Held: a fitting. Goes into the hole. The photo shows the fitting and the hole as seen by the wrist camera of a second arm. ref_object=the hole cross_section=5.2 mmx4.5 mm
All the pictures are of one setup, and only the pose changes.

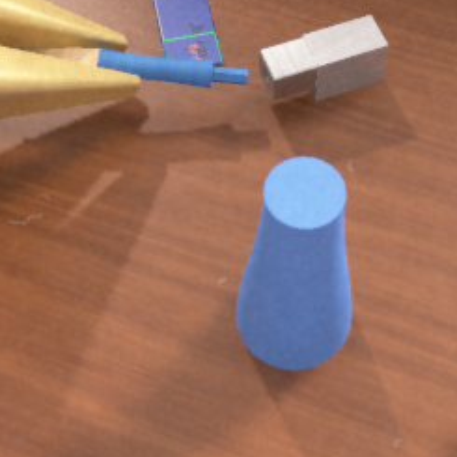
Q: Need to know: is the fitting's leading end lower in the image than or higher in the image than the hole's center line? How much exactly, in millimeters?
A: 1 mm higher
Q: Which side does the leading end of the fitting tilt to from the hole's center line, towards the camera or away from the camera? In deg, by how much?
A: 8.2 deg towards
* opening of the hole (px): x=266, y=75
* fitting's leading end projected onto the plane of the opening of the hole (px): x=264, y=72
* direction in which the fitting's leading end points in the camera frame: [0.99, 0.09, 0.07]

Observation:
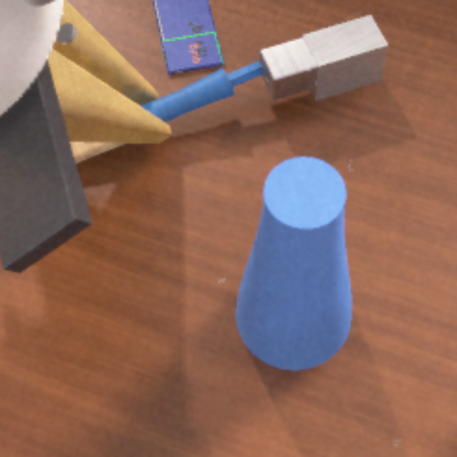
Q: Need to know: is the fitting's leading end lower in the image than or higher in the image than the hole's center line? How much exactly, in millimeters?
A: 3 mm higher
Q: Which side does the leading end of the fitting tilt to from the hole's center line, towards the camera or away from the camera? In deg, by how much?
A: 4.5 deg towards
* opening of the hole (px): x=266, y=75
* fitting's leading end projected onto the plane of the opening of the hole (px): x=262, y=67
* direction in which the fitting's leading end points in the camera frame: [0.91, -0.40, 0.11]

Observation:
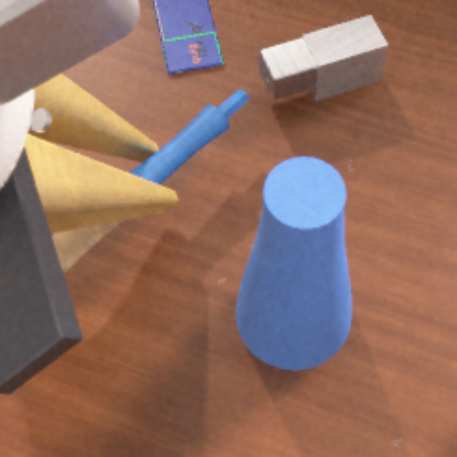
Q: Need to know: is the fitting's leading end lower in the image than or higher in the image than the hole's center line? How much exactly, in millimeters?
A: 4 mm lower
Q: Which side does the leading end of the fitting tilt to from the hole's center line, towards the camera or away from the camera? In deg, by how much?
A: 17.3 deg away
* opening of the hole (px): x=266, y=75
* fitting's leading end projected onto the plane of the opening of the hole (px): x=275, y=85
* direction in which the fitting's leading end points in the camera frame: [0.68, -0.60, 0.43]

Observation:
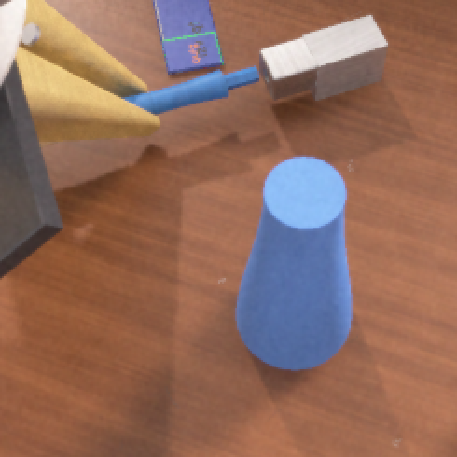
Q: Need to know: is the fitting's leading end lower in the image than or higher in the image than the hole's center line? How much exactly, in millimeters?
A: 1 mm higher
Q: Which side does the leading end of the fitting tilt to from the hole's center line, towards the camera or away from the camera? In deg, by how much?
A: 0.3 deg away
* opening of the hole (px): x=266, y=75
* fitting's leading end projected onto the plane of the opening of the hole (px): x=265, y=71
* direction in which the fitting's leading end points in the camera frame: [0.94, -0.28, 0.20]

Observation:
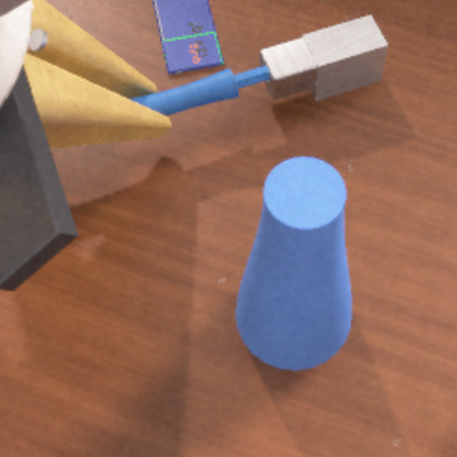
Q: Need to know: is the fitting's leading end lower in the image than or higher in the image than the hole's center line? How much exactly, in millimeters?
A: 1 mm higher
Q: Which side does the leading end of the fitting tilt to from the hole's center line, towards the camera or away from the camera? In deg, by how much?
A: 0.0 deg
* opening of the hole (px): x=266, y=75
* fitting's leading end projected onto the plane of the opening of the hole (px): x=268, y=72
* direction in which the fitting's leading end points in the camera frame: [0.94, -0.30, 0.19]

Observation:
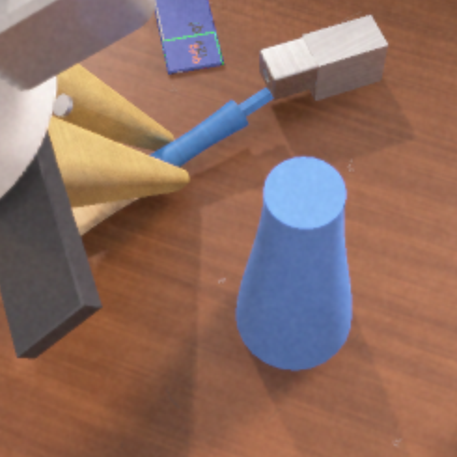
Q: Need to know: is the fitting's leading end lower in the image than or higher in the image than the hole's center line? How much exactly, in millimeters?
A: 5 mm lower
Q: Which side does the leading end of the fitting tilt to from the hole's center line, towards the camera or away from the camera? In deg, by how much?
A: 2.3 deg away
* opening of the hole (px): x=266, y=75
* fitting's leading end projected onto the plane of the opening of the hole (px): x=273, y=91
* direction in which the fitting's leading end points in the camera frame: [0.81, -0.54, 0.21]

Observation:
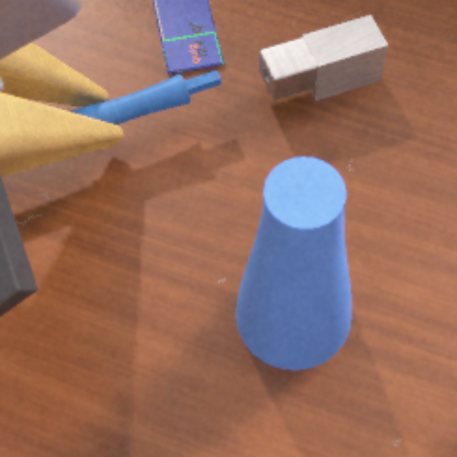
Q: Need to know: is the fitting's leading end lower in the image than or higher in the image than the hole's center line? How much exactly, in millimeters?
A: 4 mm higher
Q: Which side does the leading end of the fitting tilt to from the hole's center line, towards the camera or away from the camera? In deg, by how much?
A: 1.3 deg away
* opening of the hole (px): x=266, y=75
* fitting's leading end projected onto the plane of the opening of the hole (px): x=262, y=64
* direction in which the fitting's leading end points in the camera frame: [0.92, -0.33, 0.21]

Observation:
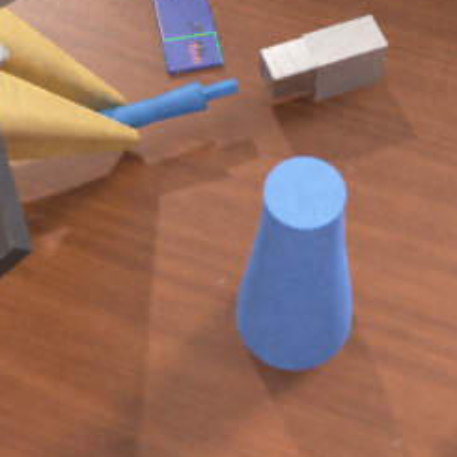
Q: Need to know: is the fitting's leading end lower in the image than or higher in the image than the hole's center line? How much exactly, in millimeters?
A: 0 mm
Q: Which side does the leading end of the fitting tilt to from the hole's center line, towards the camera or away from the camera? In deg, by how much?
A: 0.0 deg
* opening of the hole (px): x=266, y=75
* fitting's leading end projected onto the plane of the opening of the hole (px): x=266, y=75
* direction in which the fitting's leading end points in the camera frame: [0.94, -0.30, 0.19]
